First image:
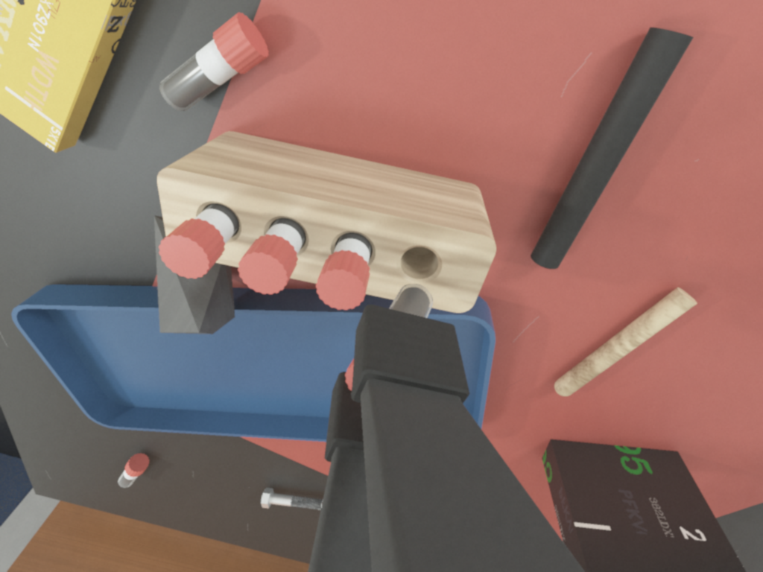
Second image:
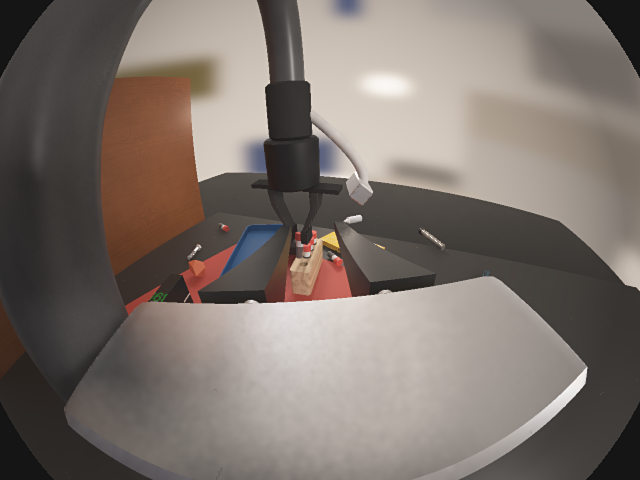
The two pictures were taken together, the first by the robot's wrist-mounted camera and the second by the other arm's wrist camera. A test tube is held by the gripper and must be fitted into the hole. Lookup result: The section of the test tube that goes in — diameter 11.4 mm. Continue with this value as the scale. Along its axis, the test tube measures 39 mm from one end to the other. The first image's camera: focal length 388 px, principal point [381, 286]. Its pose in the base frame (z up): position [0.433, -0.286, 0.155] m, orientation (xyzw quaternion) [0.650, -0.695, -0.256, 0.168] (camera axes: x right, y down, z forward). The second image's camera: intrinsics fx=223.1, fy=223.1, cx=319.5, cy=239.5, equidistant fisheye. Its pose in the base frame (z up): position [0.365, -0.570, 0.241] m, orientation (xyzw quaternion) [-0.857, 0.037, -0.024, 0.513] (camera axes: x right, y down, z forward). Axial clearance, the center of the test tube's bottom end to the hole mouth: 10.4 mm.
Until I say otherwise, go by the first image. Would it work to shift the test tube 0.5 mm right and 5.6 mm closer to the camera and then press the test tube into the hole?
No. Tilt the test tube's back end 14 deg right and 3 deg farther from the camera, pivoting on its tip. Then make that move, and slide it straight in.
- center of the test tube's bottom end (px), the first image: [416, 297]
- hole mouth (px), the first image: [419, 265]
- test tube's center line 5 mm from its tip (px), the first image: [411, 306]
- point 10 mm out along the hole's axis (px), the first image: [418, 282]
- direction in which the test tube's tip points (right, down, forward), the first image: [0.34, -0.51, 0.79]
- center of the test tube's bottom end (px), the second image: [299, 257]
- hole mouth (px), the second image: [303, 263]
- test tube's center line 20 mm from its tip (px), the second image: [299, 245]
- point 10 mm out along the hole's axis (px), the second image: [303, 258]
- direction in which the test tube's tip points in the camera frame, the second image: [-0.05, 0.97, 0.25]
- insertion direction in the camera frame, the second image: [0.00, 0.88, 0.47]
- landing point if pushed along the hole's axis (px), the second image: [299, 263]
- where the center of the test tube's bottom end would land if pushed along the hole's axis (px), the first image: [417, 279]
